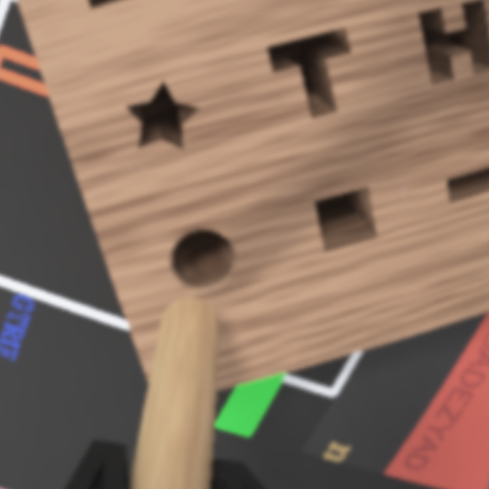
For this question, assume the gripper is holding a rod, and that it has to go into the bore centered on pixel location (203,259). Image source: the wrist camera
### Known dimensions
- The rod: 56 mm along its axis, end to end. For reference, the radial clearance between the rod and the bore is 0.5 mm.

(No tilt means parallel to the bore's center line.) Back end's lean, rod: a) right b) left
b
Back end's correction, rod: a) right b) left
a
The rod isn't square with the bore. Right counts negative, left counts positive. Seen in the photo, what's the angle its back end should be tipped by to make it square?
-8.1°
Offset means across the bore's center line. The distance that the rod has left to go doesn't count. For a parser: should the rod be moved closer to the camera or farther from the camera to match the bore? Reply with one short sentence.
It should be moved closer to the camera.
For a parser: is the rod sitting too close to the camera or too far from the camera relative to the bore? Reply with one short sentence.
It is too far from the camera.
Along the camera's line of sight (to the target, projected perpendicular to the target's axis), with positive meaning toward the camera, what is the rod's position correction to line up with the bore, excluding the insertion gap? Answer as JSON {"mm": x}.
{"mm": 9.5}
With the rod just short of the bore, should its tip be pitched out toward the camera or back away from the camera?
Back away from the camera
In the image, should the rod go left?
No
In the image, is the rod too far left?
Yes
